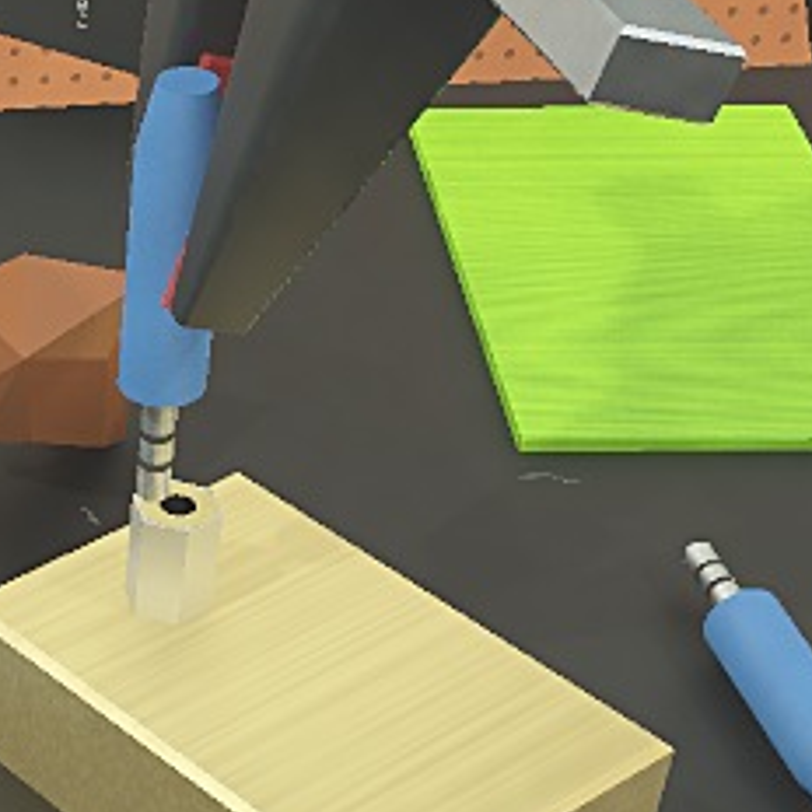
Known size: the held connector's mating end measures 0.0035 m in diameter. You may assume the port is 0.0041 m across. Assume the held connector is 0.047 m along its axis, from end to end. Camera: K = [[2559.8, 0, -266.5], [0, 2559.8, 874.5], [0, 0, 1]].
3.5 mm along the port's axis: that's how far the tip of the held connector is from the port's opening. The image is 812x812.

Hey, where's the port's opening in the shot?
(177, 505)
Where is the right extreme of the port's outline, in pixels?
(196, 506)
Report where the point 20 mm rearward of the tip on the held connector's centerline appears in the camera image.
(166, 332)
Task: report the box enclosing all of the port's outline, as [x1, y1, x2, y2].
[158, 494, 196, 516]
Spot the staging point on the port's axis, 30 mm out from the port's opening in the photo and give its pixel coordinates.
(204, 257)
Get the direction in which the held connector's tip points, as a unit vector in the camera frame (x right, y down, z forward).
[0.04, 0.73, 0.68]
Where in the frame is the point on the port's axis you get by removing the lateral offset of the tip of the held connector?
(180, 478)
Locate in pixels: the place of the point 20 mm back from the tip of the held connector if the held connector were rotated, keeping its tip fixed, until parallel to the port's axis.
(168, 331)
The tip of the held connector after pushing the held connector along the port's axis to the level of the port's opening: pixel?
(149, 523)
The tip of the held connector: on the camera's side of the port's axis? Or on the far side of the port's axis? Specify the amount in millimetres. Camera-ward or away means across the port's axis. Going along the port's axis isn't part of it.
3.8 mm to the camera's side
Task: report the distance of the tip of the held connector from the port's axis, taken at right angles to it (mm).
4.8
